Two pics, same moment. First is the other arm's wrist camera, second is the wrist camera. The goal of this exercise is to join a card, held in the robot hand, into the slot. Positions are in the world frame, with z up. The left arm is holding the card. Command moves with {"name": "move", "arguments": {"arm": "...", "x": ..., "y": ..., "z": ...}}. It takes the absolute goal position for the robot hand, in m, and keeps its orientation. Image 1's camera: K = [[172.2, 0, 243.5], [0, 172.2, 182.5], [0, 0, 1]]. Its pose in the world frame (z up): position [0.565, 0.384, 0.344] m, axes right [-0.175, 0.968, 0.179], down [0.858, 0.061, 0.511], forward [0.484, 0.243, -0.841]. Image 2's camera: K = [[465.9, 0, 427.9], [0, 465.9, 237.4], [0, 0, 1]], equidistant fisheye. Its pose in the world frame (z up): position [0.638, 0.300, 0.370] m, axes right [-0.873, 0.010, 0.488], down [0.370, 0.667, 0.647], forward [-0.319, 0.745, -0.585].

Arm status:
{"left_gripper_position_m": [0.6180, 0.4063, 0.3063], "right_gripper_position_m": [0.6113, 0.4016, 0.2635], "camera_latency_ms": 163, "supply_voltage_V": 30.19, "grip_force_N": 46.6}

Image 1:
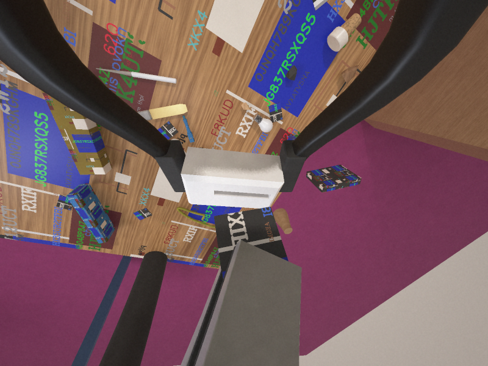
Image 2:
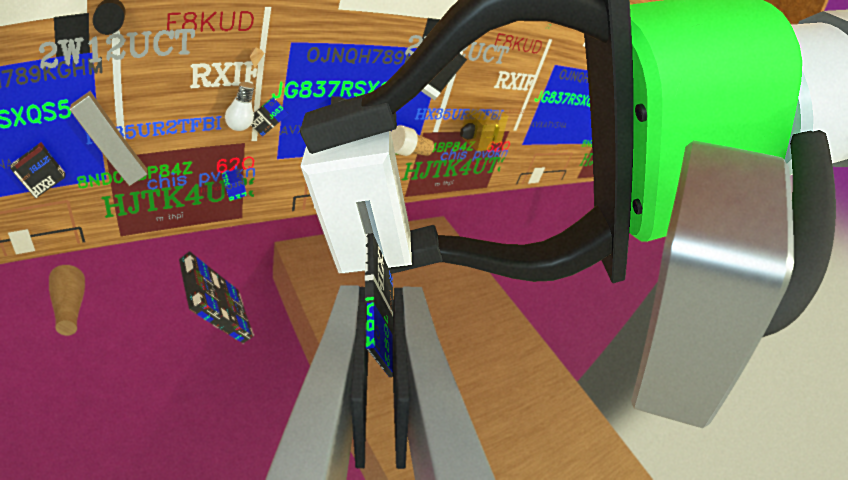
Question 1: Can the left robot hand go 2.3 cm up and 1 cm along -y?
{"name": "move", "arguments": {"arm": "left", "x": 0.6180, "y": 0.3963, "z": 0.3293}}
